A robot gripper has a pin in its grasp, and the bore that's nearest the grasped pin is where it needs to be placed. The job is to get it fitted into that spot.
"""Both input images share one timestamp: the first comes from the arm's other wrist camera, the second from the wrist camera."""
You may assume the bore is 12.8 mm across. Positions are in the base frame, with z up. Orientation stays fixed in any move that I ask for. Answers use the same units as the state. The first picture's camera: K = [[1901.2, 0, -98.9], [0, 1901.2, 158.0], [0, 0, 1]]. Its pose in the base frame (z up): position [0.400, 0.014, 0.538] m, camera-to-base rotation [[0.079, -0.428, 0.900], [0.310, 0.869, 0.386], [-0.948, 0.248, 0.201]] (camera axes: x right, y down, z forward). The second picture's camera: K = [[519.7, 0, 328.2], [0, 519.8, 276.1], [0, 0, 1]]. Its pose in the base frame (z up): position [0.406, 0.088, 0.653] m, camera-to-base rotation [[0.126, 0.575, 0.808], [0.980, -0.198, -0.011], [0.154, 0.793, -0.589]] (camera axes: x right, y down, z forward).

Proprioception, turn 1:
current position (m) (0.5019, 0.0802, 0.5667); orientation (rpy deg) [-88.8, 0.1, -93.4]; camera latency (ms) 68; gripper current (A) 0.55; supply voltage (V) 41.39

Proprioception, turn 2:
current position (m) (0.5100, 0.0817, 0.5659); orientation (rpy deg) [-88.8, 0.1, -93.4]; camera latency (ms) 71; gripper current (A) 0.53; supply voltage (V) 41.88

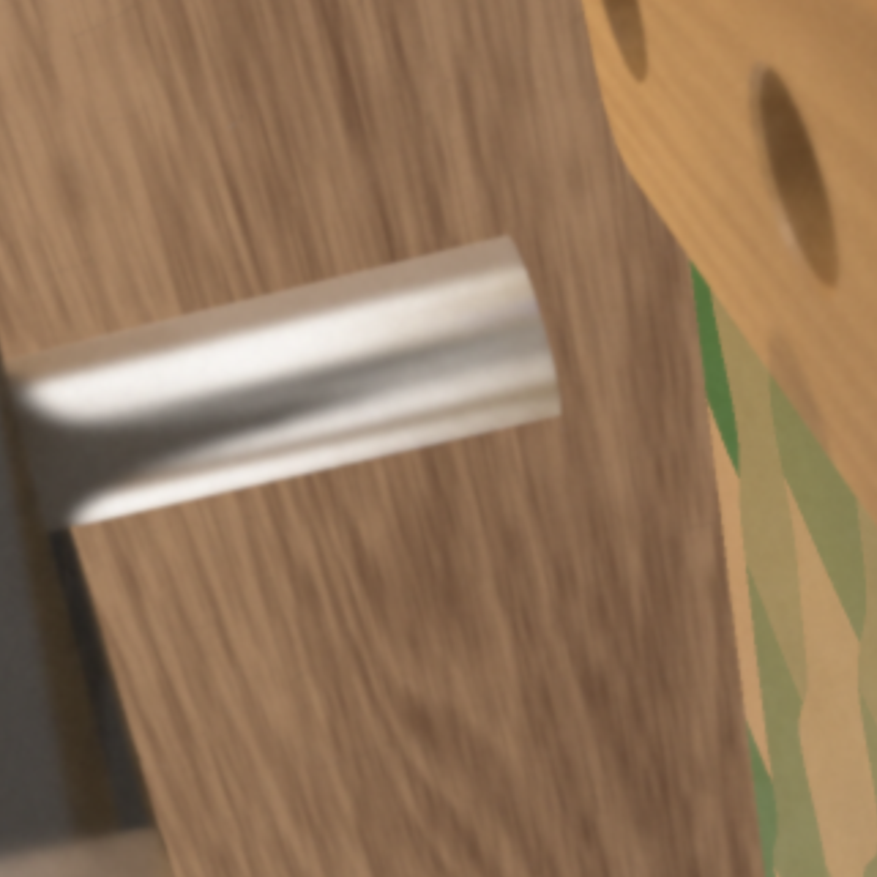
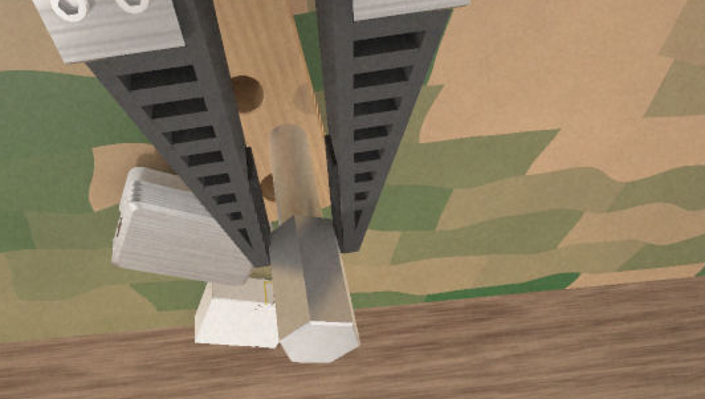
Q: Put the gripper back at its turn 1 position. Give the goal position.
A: (0.5019, 0.0802, 0.5667)
